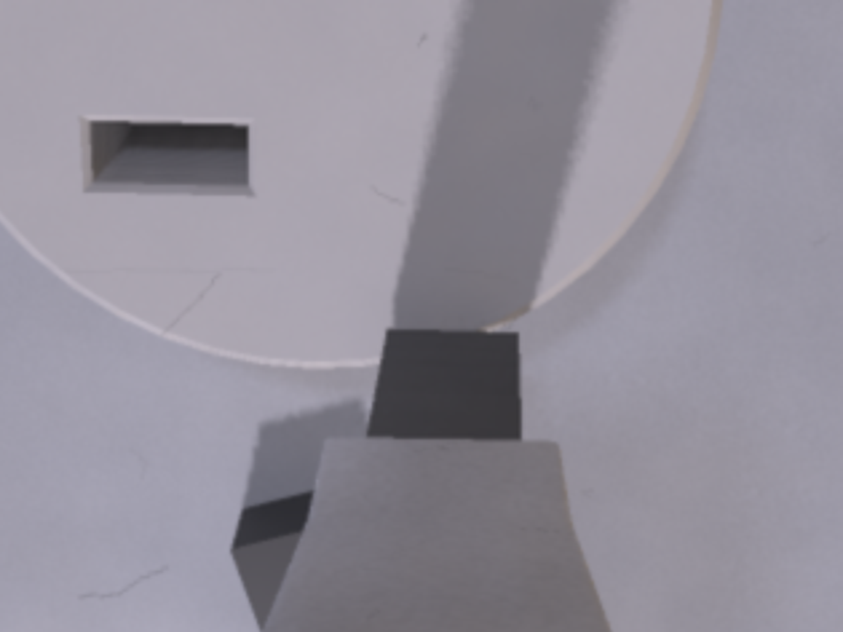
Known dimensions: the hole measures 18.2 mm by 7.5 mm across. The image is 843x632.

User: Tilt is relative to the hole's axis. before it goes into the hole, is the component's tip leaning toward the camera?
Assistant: no
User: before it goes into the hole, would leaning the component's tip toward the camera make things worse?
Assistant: no
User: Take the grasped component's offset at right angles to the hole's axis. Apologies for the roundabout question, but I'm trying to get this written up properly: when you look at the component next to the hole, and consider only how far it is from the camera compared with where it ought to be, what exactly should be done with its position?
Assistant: Move it closer to the camera
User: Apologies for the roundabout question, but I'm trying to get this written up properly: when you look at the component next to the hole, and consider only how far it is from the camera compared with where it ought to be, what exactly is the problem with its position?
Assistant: It's too far from the camera
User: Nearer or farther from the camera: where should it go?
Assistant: nearer
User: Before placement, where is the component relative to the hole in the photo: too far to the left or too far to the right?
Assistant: It's too far to the right.
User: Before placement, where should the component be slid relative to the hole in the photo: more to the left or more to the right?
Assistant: It should be slid more to the left.
